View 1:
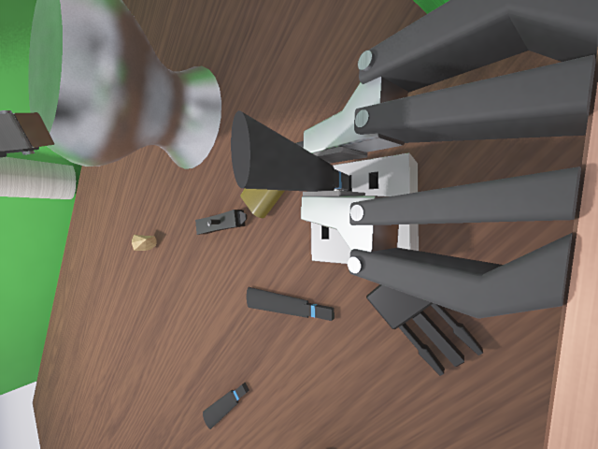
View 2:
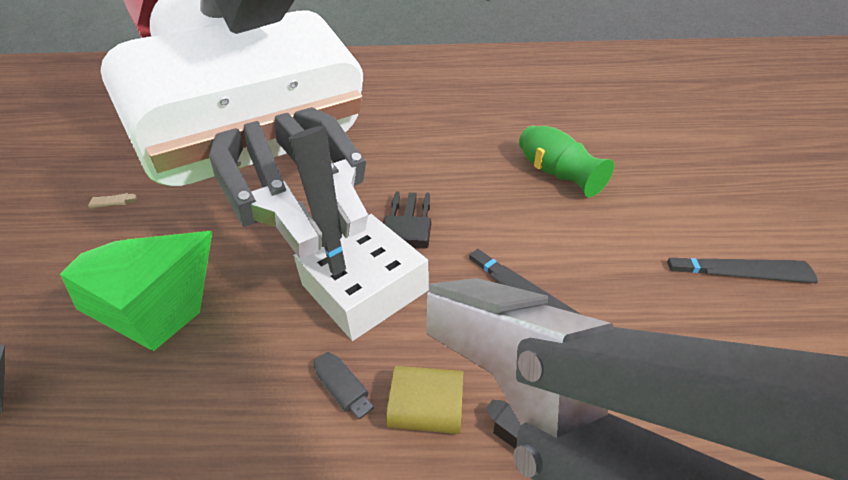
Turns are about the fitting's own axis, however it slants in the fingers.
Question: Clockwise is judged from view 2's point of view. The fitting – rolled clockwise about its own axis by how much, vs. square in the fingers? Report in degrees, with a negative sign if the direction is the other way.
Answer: -5
